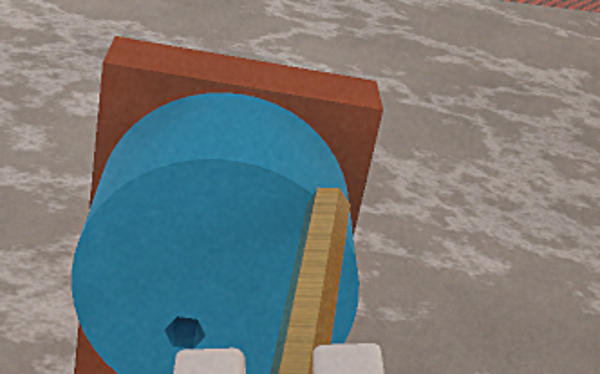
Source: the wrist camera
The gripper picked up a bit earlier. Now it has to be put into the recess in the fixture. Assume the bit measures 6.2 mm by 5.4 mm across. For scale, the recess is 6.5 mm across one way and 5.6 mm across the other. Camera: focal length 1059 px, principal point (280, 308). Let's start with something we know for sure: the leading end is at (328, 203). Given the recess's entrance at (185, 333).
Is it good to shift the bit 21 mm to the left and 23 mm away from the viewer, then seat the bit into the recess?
No. Swing the bit's rear end 7° to the right, pivoting on its leading end. Turn it 12° clockwise, as seen from its rear end. Then make that move, and push it straight in.
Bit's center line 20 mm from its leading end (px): (316, 271)
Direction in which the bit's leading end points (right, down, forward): [0.12, -0.52, 0.85]
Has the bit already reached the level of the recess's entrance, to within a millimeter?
Yes
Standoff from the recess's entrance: 0 mm
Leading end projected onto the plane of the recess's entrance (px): (328, 202)
